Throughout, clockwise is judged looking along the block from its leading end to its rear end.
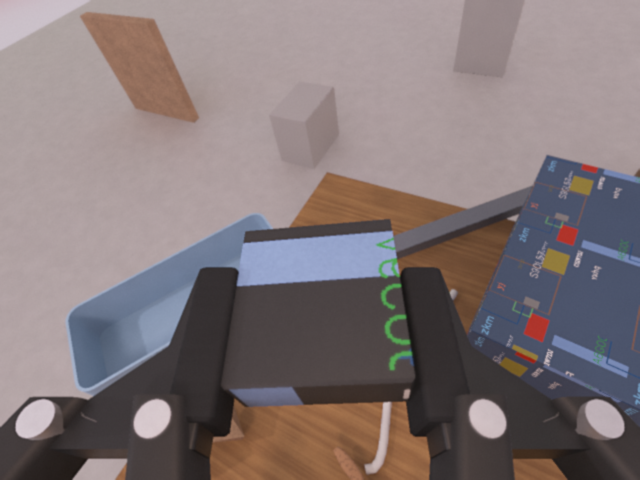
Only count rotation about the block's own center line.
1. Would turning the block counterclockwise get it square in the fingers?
Yes
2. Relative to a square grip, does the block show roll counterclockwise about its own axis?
No
